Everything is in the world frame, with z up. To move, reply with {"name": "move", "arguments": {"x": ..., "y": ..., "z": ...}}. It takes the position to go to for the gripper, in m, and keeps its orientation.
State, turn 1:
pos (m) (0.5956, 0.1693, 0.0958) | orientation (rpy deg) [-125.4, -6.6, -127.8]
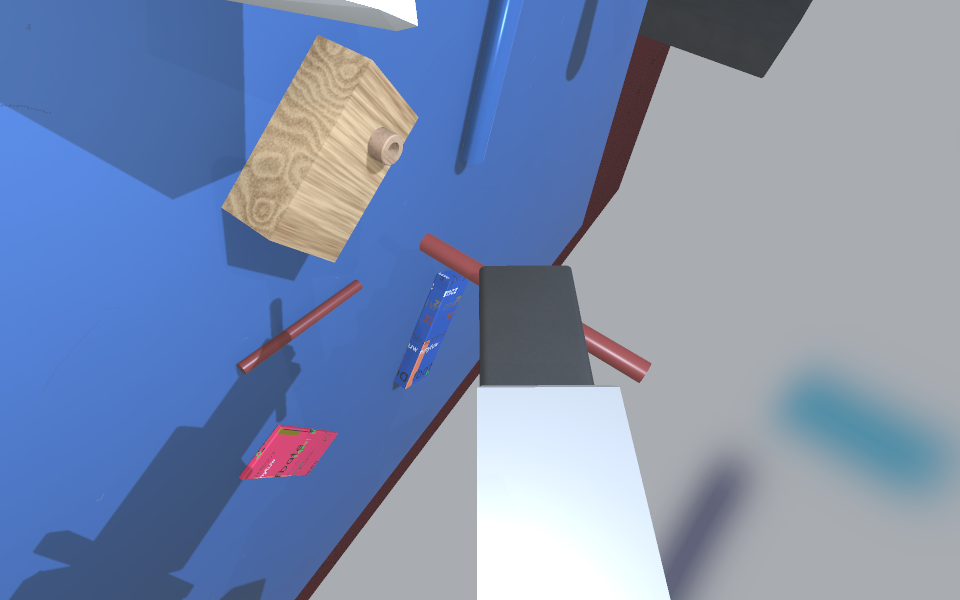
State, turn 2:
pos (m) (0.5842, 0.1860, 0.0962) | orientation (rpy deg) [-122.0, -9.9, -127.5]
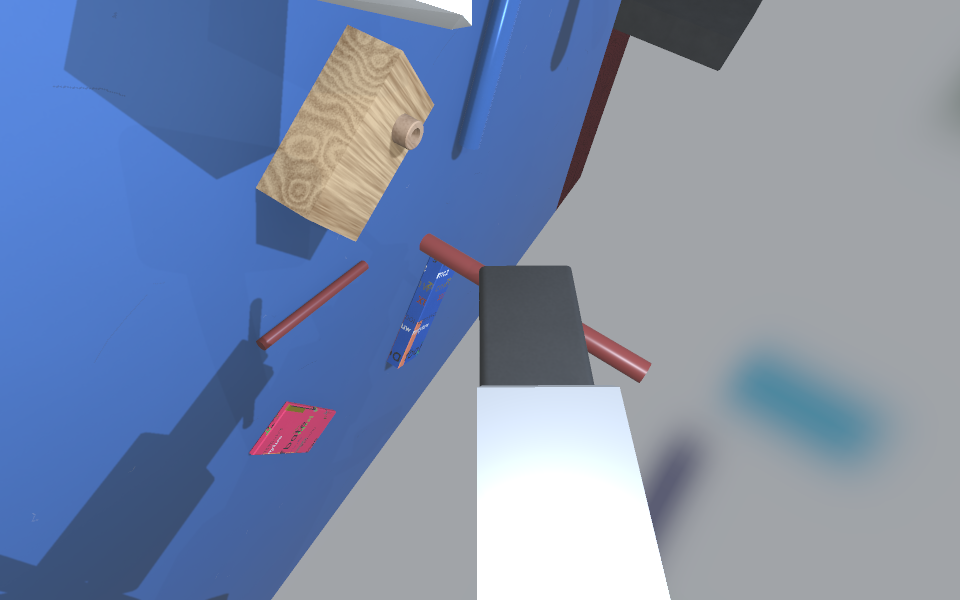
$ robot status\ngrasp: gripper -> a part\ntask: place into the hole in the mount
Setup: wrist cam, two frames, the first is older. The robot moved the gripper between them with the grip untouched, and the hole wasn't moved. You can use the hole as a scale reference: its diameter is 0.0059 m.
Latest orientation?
[-122.0, -9.9, -127.5]
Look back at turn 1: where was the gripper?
(0.5956, 0.1693, 0.0958)
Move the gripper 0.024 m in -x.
{"name": "move", "arguments": {"x": 0.5602, "y": 0.1860, "z": 0.0962}}
